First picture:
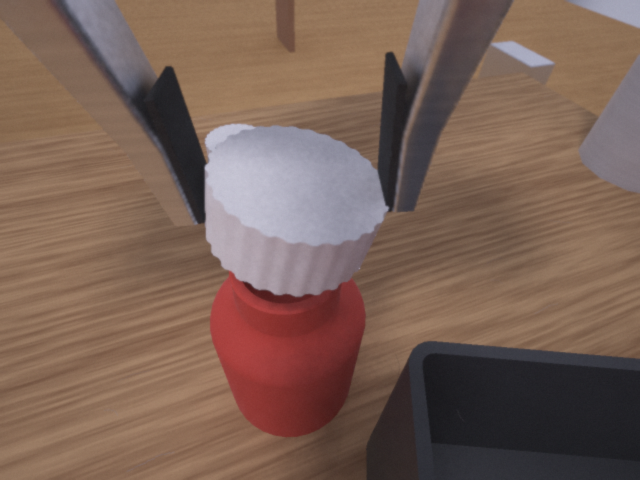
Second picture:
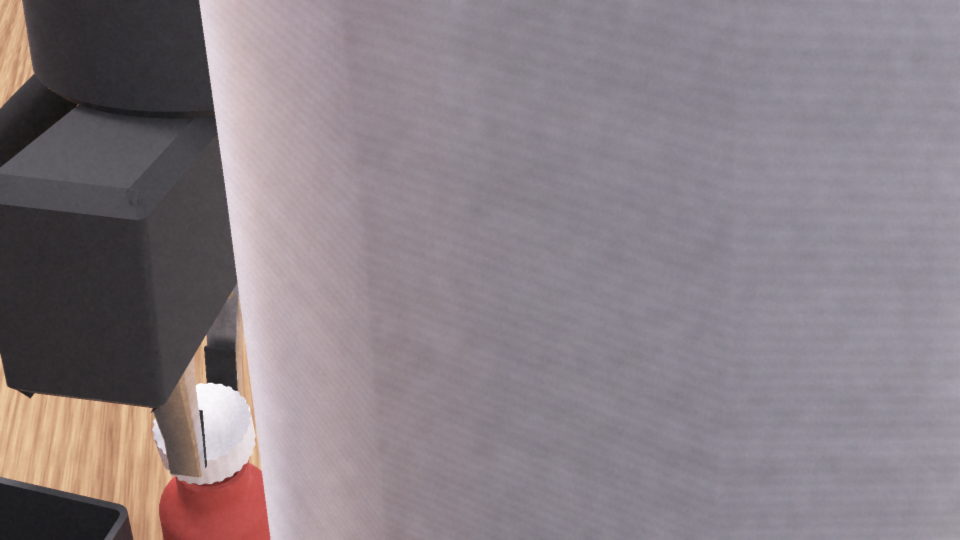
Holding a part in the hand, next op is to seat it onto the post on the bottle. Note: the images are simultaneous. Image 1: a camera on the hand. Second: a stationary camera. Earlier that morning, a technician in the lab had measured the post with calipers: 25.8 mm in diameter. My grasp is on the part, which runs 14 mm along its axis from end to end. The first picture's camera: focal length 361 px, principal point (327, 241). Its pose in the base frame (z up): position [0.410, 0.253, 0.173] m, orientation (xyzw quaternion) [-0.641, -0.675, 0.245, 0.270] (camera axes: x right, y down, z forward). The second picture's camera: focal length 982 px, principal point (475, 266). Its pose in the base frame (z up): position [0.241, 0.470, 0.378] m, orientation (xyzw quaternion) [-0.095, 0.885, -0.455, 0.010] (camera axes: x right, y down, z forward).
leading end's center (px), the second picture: (208, 443)
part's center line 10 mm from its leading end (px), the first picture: (298, 191)
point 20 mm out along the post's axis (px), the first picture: (283, 195)

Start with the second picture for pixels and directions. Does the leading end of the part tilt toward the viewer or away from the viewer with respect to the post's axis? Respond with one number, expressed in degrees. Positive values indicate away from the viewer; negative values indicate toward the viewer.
10.0

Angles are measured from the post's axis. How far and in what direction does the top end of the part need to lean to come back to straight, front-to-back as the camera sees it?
10.0° away from the camera
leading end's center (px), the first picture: (289, 229)
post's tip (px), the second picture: (211, 463)

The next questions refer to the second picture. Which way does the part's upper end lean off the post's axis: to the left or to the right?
left
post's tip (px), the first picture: (286, 263)
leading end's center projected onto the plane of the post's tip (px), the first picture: (290, 263)
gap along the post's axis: 11.2 mm

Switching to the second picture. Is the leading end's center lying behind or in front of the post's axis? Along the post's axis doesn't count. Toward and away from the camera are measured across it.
in front

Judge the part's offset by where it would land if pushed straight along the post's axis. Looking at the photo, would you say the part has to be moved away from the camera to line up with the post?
Yes
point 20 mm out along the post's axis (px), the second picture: (206, 423)
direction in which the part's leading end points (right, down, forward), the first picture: [-0.24, 0.66, 0.71]
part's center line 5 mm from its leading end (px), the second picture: (206, 435)
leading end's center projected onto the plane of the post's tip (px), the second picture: (211, 465)
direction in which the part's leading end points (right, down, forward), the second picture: [-0.05, 0.68, 0.73]

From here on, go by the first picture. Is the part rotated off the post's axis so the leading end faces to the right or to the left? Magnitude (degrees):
10.9 deg left

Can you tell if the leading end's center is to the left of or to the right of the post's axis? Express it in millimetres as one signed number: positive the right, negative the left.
0.9
